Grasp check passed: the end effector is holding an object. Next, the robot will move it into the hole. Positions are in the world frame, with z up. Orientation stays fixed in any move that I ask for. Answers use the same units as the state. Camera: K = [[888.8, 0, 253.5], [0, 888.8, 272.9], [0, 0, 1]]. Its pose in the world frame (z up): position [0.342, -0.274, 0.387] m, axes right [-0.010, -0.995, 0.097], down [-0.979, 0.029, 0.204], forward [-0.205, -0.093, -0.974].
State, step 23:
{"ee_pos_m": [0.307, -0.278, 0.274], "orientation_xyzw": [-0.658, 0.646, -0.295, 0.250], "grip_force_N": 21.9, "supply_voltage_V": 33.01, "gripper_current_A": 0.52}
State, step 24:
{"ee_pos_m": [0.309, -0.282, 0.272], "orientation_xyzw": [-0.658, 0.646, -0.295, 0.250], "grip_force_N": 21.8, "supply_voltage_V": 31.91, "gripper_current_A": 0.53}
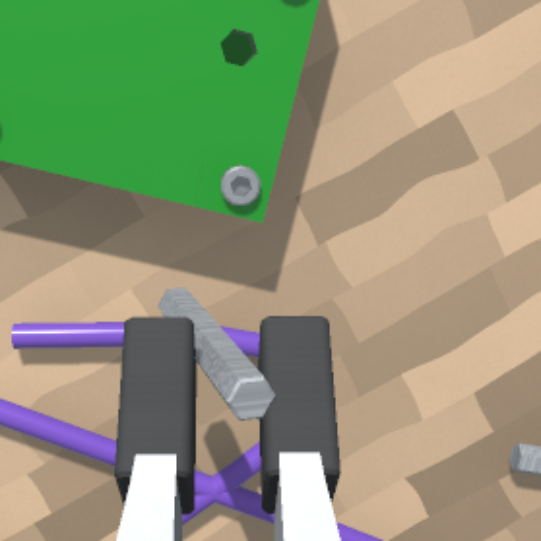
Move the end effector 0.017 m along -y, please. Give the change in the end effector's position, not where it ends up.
[0.000, -0.017, 0.000]
